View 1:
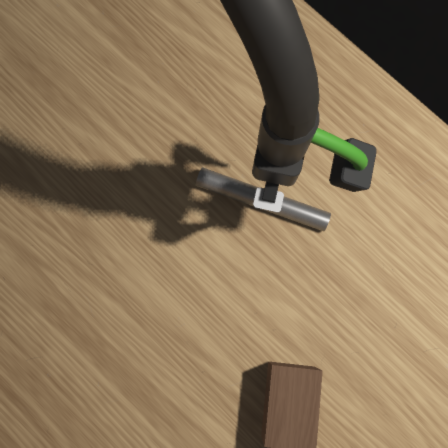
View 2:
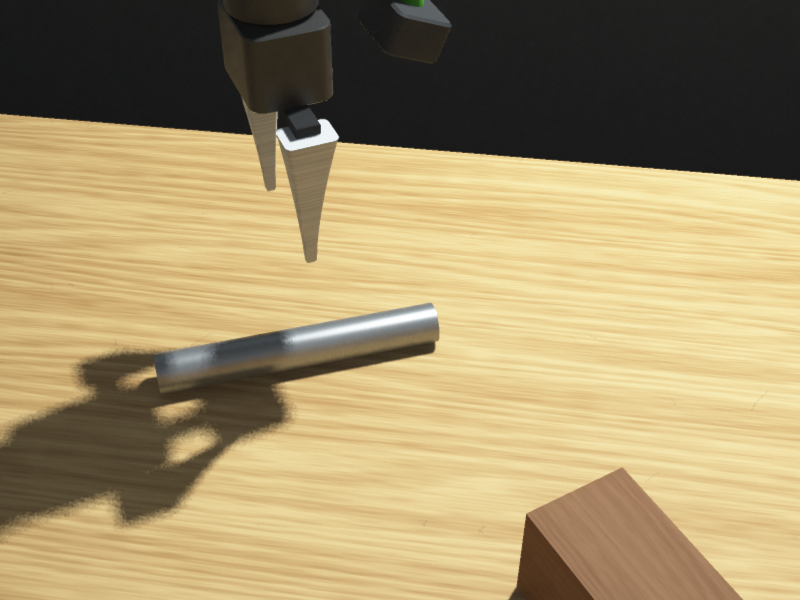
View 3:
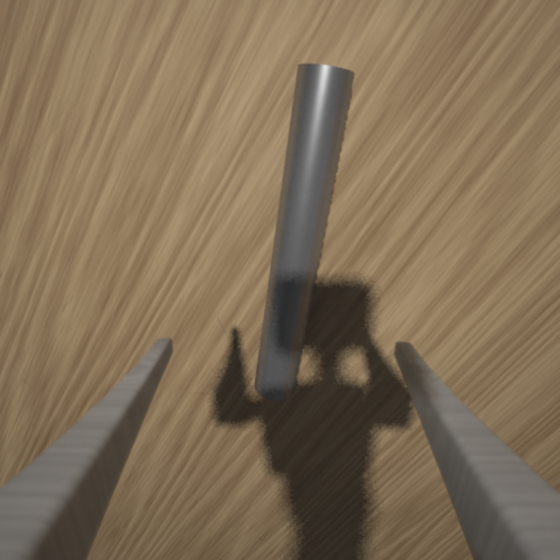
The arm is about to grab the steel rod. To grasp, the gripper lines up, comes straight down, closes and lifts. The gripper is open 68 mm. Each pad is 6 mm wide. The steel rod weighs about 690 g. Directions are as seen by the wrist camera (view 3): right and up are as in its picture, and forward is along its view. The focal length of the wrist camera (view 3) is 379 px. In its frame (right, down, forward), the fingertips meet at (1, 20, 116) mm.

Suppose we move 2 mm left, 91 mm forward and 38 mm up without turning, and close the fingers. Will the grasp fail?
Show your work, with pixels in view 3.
Open fingertips: (217, 247) and (341, 249)
Their height above the table: 7 mm
Way in: clear.
The fingers overlap it by 19 mm from their tips.
Width at the pads: 25 mm
Once gripped, the pads press on it about 5° from head-on.
Weight: about 690 g
Center of mass: (296, 254), 1 mm horizontally from the middle of where it's gripped
The pads can hold that.
Answer: No.

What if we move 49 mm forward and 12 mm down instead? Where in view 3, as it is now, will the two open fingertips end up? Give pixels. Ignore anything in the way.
(204, 352) and (360, 354)

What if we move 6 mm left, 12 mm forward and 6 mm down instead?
(165, 356) and (365, 360)
